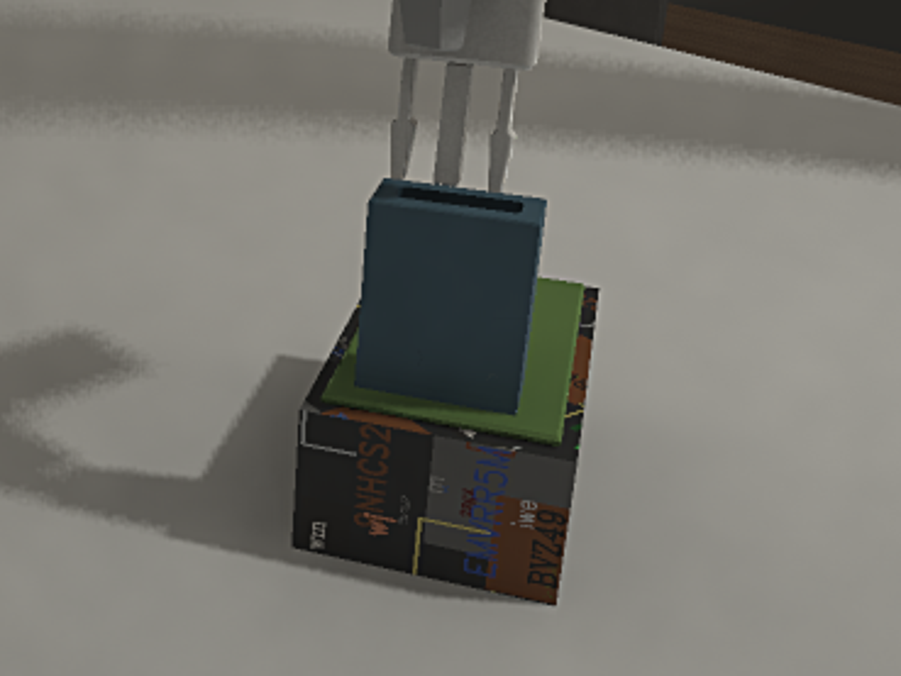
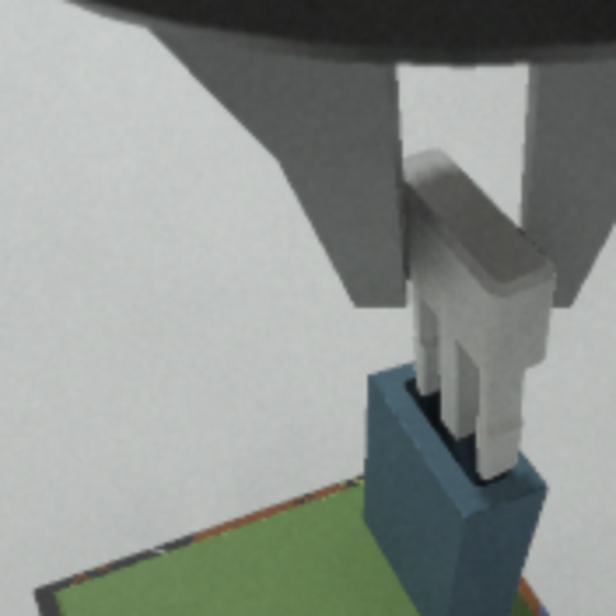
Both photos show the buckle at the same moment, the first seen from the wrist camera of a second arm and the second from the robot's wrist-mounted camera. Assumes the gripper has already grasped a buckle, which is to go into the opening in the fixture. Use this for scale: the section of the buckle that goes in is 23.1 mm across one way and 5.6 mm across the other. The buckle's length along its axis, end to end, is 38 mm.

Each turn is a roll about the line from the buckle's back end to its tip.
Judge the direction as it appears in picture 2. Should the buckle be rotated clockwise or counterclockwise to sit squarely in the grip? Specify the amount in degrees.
Clockwise, 30 degrees
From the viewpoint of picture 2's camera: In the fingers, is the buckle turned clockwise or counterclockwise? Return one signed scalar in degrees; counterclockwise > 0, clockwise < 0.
30
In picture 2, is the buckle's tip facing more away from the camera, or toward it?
Away
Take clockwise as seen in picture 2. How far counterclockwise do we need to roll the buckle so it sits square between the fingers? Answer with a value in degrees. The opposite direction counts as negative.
-30
